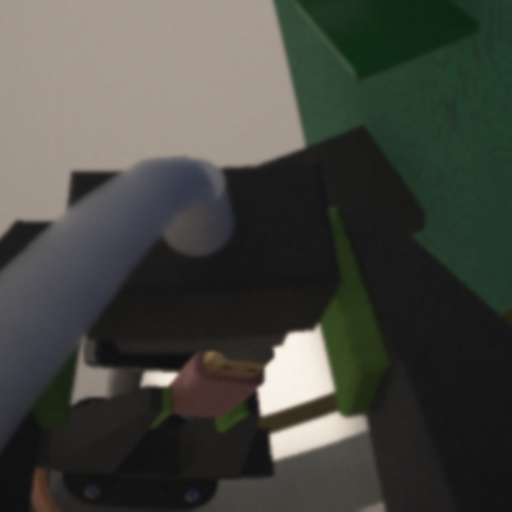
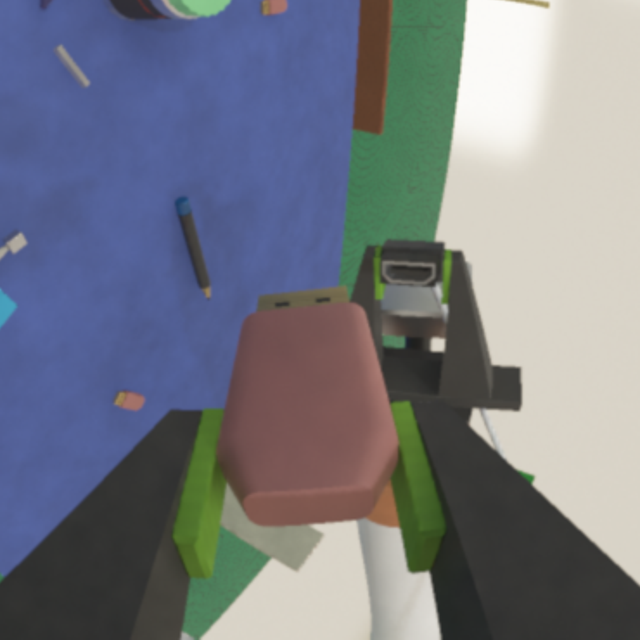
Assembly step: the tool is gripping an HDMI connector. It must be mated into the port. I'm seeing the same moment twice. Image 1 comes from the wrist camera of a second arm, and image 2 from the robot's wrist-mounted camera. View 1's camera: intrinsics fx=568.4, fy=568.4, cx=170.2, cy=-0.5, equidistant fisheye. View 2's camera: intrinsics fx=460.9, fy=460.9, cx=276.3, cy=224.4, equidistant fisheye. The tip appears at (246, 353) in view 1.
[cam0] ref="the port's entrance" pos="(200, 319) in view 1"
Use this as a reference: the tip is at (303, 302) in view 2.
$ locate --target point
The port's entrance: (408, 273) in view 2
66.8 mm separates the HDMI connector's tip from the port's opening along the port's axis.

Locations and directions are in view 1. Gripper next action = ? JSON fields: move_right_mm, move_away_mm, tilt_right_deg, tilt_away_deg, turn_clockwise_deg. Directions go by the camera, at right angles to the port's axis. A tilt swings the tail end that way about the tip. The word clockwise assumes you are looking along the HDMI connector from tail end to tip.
{"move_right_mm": -7.4, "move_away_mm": -13.7, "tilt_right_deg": 18, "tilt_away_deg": 13, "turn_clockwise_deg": 5}
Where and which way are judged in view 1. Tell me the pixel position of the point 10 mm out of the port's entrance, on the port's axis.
(201, 341)
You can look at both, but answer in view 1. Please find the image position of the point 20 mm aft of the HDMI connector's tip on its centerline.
(215, 383)
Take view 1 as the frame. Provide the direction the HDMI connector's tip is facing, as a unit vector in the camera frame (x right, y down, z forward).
[0.29, -0.82, -0.49]
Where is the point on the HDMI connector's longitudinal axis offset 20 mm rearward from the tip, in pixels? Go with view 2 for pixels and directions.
(306, 377)
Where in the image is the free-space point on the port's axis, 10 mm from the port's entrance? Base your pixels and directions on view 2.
(404, 282)
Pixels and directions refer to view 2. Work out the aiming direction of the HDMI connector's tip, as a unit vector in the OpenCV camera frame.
[0.04, -0.31, 0.95]
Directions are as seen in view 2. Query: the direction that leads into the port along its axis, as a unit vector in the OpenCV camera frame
[0.38, -0.16, 0.91]
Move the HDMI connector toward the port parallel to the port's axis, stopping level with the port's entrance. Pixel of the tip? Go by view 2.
(377, 231)
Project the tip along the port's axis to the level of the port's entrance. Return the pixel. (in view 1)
(278, 220)
